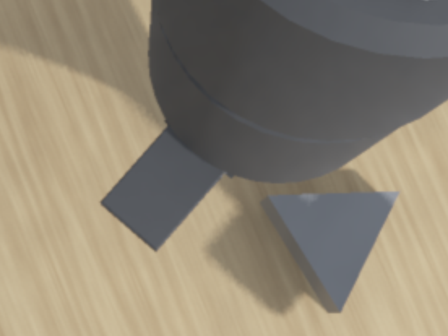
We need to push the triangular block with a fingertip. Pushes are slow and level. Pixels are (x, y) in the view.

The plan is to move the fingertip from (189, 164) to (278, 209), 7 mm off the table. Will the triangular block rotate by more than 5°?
No
